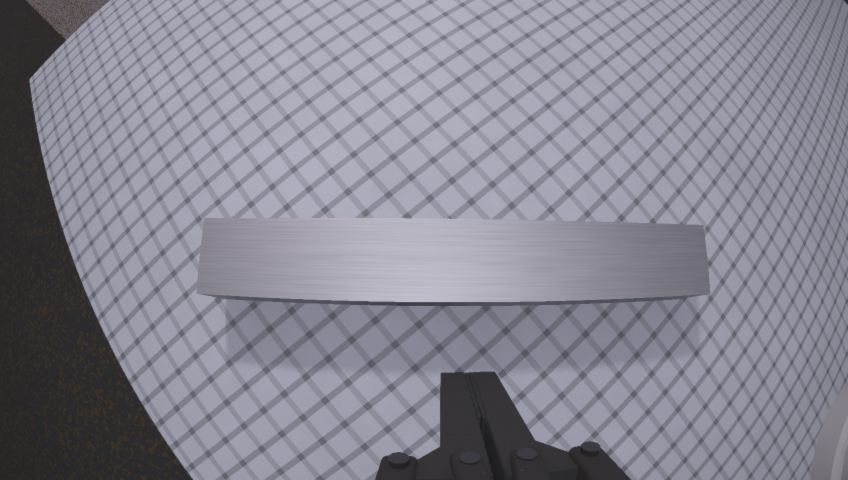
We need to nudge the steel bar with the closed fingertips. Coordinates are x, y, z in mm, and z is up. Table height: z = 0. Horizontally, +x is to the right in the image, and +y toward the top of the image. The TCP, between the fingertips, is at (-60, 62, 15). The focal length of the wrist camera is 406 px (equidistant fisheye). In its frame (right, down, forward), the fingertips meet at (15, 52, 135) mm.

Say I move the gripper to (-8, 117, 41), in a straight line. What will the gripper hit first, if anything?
Nothing

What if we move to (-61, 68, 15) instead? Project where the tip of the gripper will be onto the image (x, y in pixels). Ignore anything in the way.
(463, 371)

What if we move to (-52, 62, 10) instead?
(486, 387)
